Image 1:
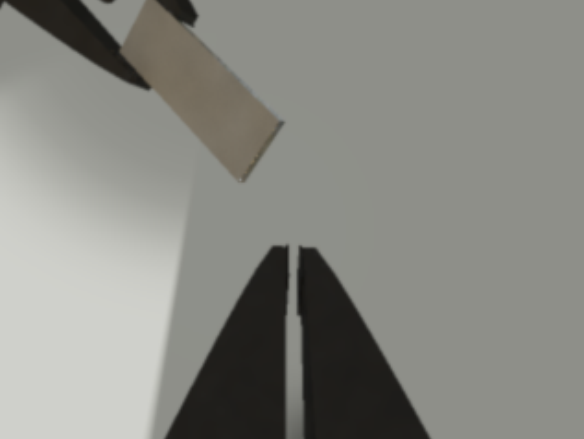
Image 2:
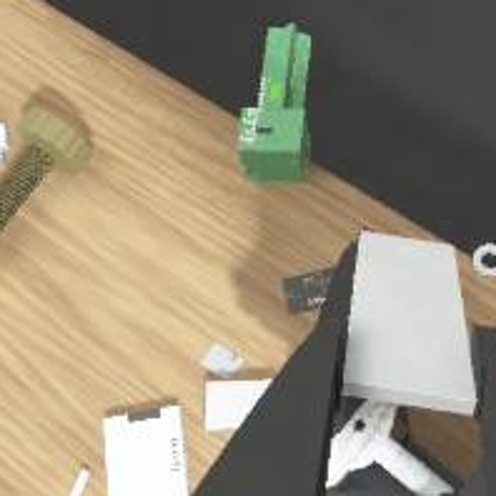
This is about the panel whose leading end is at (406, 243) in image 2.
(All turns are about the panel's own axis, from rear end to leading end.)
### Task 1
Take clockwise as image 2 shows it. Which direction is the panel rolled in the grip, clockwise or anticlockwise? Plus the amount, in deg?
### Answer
Clockwise, 6.6 degrees
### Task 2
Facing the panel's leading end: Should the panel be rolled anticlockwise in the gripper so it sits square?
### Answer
No
